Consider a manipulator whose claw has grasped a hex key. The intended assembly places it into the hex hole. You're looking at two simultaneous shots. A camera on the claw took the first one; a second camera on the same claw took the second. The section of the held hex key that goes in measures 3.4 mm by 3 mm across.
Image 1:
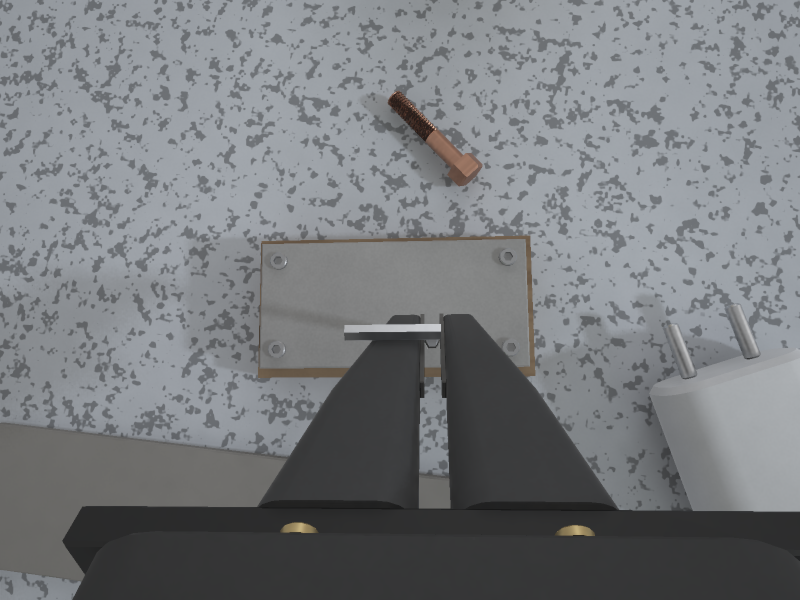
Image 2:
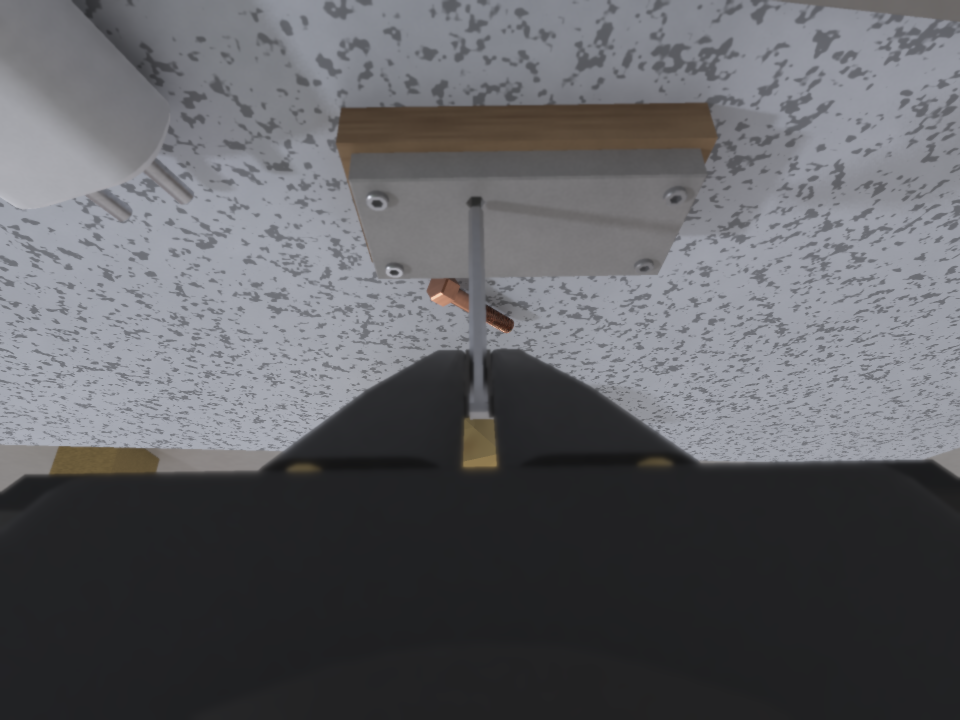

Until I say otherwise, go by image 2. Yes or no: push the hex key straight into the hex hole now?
Yes. It's lined up and straight, so guide it straight in.
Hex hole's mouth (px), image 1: (431, 341)
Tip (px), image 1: (432, 341)
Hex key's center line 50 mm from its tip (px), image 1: (432, 331)
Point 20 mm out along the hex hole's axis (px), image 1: (431, 337)
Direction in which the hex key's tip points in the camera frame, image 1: [0.06, 0.11, 0.99]
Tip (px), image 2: (475, 210)
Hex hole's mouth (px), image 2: (476, 203)
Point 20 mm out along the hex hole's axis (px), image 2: (477, 274)
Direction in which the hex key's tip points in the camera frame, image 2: [-0.02, -0.89, 0.45]
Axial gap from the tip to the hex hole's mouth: 2.3 mm
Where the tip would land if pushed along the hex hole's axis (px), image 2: (475, 202)
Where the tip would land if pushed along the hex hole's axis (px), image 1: (432, 341)
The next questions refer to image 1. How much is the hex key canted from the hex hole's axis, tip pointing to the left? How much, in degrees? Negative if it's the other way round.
0
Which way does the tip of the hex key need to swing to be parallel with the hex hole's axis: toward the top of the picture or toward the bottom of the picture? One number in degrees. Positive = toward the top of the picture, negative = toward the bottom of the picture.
0
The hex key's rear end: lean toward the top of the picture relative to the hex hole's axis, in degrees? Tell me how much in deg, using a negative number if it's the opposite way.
0
